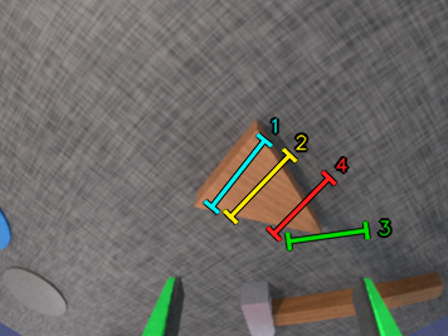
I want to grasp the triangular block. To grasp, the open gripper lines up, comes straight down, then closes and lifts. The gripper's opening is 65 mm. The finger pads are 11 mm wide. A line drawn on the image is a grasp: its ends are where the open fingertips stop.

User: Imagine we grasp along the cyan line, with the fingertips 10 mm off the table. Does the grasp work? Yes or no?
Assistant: No
